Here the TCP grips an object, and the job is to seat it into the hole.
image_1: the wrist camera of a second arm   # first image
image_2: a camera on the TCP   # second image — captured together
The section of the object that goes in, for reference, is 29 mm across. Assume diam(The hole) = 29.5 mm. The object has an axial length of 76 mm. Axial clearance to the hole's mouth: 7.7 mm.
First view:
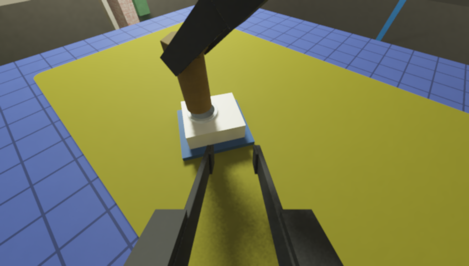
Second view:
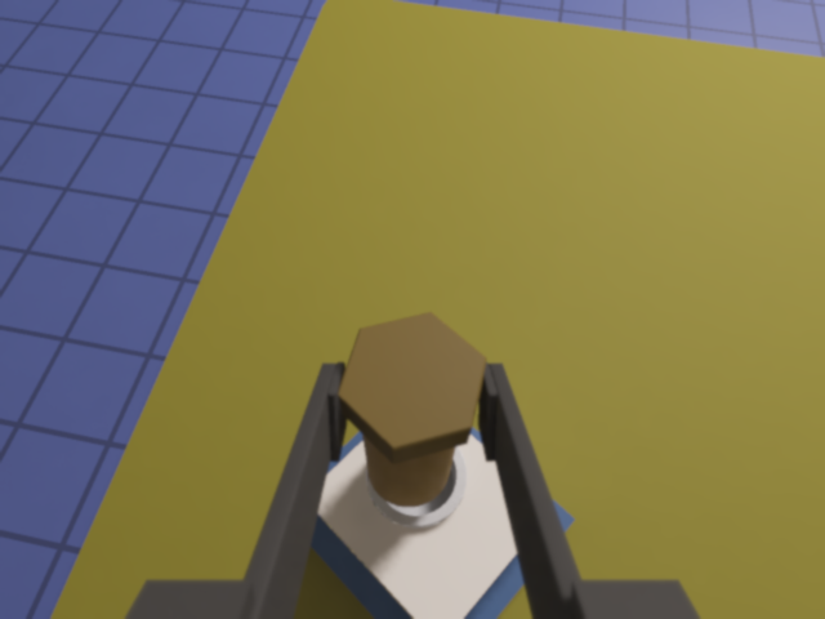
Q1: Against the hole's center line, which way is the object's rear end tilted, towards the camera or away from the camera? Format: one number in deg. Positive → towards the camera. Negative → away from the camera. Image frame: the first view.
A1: -2

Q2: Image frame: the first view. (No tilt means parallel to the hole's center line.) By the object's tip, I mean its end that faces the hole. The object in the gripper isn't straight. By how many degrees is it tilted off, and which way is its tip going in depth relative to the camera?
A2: 2°, tip toward the camera

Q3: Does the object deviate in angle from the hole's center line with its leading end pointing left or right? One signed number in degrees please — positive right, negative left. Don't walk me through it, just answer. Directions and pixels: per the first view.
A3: 1

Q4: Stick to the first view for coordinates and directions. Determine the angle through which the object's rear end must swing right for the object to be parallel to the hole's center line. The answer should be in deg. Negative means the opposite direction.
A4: 1

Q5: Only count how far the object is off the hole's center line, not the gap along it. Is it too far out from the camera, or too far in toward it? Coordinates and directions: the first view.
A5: Too far in toward the camera, 1.8 mm.

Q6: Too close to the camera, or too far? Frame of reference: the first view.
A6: Too close.
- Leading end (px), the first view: (199, 106)
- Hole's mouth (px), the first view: (202, 109)
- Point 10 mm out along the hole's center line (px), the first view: (201, 103)
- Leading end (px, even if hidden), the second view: (408, 466)
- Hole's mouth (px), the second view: (416, 473)
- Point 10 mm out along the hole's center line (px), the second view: (417, 466)
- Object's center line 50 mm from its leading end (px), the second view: (411, 414)
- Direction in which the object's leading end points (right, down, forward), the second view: [-0.02, 0.52, 0.85]
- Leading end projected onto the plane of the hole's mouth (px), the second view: (408, 472)
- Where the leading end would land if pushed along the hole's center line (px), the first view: (200, 111)

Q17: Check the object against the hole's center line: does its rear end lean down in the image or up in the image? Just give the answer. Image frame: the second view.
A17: Up

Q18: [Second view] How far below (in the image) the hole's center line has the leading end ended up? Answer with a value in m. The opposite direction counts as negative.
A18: -0.0005
